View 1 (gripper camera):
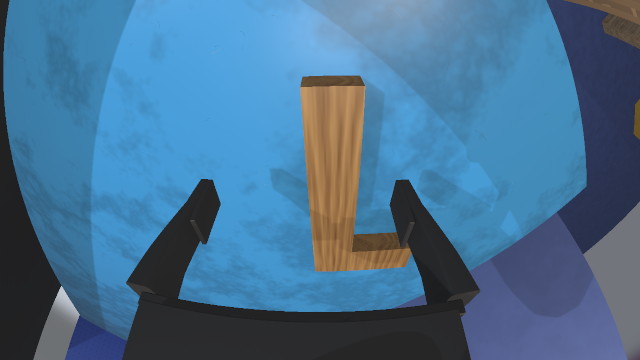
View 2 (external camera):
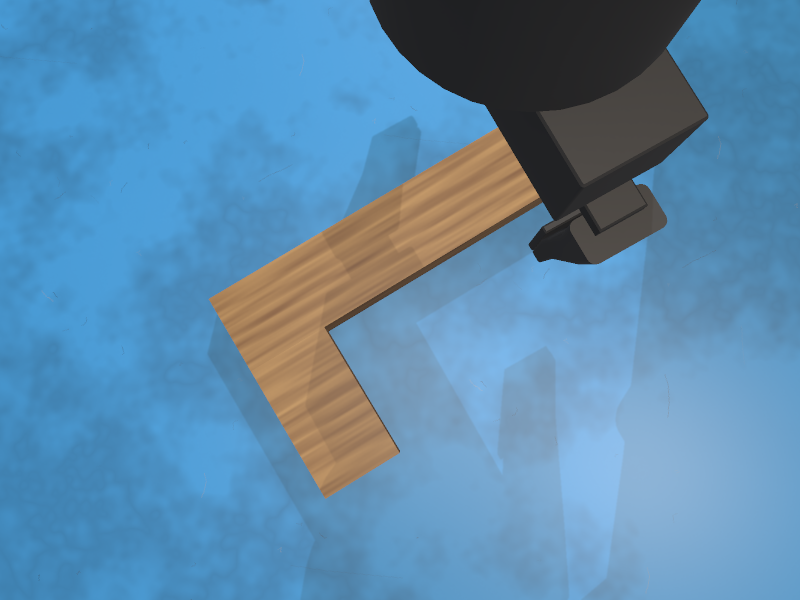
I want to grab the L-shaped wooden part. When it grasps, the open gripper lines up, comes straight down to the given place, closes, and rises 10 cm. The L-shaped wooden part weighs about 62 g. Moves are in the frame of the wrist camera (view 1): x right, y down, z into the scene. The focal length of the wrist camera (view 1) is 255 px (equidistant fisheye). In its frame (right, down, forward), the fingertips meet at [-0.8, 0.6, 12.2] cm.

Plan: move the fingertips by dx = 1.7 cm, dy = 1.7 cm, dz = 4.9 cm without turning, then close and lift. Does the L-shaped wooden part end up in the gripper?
Yes.

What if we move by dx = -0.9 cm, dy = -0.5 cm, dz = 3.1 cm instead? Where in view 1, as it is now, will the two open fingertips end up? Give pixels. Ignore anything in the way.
[223, 181] and [364, 181]

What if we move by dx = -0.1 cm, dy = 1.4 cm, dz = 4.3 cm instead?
[241, 209] and [372, 210]

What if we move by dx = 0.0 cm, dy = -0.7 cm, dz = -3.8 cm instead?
[179, 176] and [421, 177]

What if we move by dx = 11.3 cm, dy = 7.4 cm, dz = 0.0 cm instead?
[425, 319] and [531, 294]

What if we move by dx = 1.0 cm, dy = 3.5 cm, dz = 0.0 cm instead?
[238, 260] and [408, 260]

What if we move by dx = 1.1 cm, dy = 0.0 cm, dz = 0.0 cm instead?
[238, 191] and [413, 191]
